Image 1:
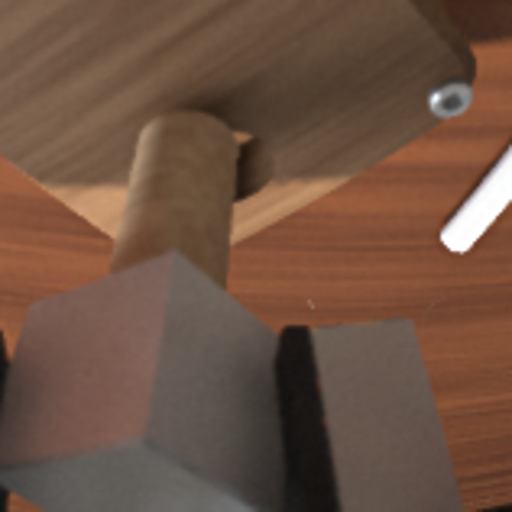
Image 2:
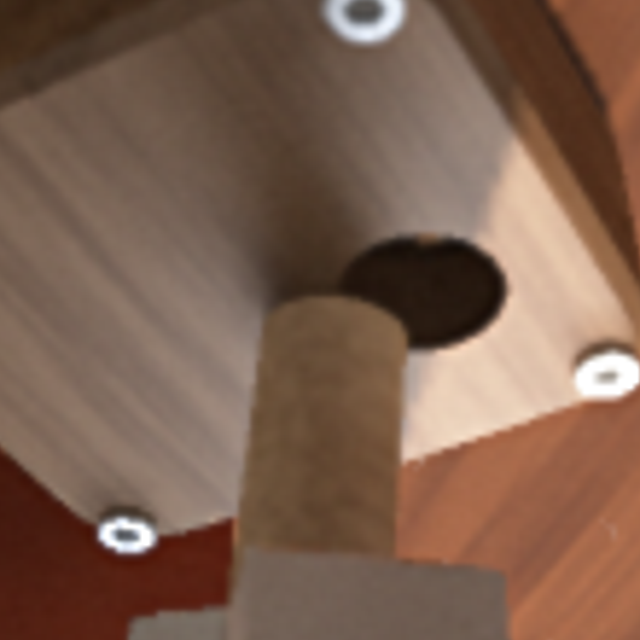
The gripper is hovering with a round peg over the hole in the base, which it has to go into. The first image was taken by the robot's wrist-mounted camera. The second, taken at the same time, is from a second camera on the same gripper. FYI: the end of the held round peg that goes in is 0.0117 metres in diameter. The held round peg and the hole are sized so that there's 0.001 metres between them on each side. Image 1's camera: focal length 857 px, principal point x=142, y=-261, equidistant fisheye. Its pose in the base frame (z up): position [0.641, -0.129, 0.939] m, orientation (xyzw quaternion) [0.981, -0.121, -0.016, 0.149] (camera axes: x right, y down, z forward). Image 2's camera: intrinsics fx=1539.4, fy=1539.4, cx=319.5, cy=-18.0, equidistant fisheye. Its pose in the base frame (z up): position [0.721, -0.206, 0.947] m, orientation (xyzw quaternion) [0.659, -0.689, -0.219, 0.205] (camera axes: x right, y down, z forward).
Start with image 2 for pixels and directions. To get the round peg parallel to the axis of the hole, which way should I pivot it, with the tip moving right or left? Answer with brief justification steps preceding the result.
Tip at x=333, y=339
10 mm back along its center line: x=324, y=446
If it were straight, that would be at x=334, y=436
The difference has a component of 10.6 px left
At about 13.22 px/mm, that's 10.6 / 13.22 = 0.8 mm
Its rear end leans asin(0.8 / 10) = 5° that way, so its tip points right
Answer: left
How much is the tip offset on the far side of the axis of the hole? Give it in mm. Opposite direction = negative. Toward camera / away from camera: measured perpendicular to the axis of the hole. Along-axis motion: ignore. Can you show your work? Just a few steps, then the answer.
Image 2: tip at x=333, y=339, hole at x=422, y=295
Image 1: tip at x=188, y=147, hole at x=221, y=169
Let g be the gap along the axis, d the offset away from image 2's camera, and s the offset to the right in image 2
s ≈ -7.1 mm
In image 2 it looks 3.1 mm out along the axis: 0.73 g + 0.69 d + 0.03 s = 3.1
In image 1 it looks -3.6 mm across the axis (right is positive): -0.99 d + 0.12 s = -3.6
Solving: g = 1.9 mm, d = 2.8 mm
Answer: 2.8
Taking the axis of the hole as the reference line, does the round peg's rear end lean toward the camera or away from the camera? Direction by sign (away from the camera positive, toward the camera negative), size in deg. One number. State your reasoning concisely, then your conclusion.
If it were straight, the round peg would be seen about 48° from end-on
It's seen about 56° from end-on
Its rear end leans 56 - 48 = 8° away from the camera, so its tip points toward the camera
Answer: 8
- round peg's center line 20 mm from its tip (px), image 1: x=168, y=271
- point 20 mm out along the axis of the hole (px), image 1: x=234, y=295
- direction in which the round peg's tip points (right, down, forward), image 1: [0.14, -0.25, 0.96]
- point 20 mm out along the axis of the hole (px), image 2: x=433, y=498
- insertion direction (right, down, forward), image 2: [0.01, -0.57, 0.82]
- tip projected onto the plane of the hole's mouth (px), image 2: x=333, y=321
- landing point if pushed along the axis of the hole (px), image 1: x=187, y=136
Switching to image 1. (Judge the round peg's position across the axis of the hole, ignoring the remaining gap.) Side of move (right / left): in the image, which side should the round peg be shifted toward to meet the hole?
Right
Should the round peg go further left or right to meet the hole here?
right
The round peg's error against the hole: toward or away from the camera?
Toward
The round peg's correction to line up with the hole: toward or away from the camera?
Away
